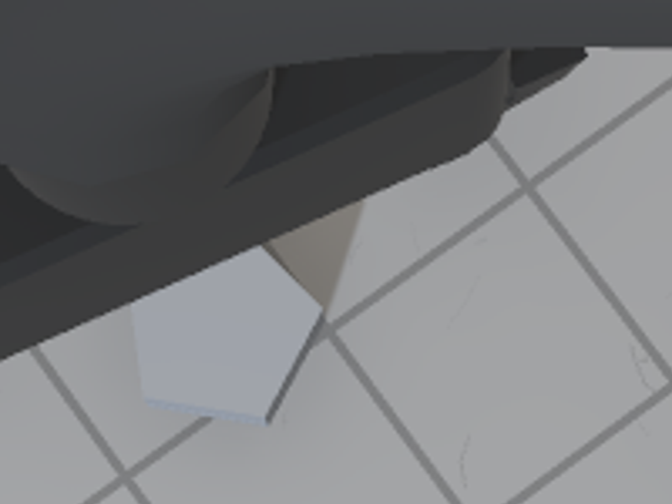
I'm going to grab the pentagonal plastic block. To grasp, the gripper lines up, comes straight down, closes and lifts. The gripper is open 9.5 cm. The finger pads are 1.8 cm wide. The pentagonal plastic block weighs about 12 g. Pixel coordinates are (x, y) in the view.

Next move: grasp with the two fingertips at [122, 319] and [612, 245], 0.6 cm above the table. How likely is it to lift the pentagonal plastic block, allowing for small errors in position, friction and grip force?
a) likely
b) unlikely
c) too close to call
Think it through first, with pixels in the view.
Way in: clear.
The fingers overlap it by 0.8 cm from their tips.
Width at the pads: 3.5 cm
Once gripped, the pads press on it head-on.
Weight: about 12 g
Center of mass: [221, 329], 0.5 cm horizontally from the middle of where it's gripped
The pads can hold that.
Answer: a
